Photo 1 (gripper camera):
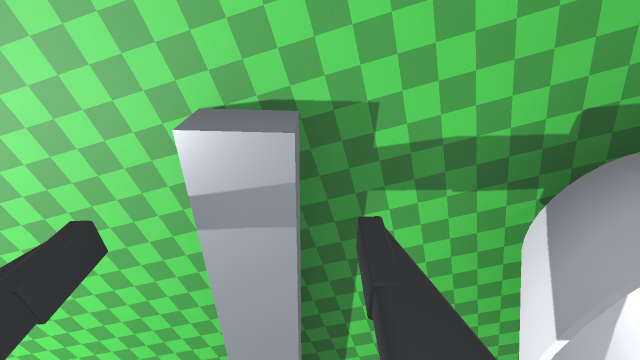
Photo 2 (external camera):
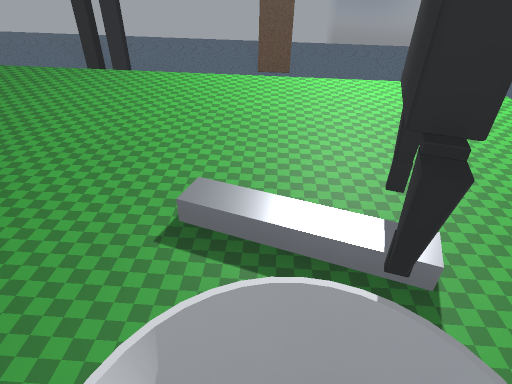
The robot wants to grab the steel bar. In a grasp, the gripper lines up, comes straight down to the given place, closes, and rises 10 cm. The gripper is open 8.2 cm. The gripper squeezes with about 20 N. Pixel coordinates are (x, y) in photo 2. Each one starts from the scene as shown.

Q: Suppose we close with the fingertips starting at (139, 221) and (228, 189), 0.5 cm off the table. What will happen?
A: It slips out as the fingers close.

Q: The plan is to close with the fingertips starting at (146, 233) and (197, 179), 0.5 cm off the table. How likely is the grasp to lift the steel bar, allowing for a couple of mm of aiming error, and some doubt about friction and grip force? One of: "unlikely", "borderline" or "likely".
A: unlikely

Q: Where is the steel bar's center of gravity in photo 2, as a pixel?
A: (299, 226)

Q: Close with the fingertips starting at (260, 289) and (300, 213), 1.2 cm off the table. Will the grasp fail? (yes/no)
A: yes

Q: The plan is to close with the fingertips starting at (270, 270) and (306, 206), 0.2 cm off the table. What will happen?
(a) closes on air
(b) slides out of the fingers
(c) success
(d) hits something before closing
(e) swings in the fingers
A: c

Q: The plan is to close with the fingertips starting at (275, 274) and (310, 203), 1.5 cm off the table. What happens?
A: It's held firmly, and lifts cleanly.

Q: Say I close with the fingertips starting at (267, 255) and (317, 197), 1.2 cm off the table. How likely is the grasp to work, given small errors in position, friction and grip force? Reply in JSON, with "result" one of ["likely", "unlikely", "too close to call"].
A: {"result": "too close to call"}
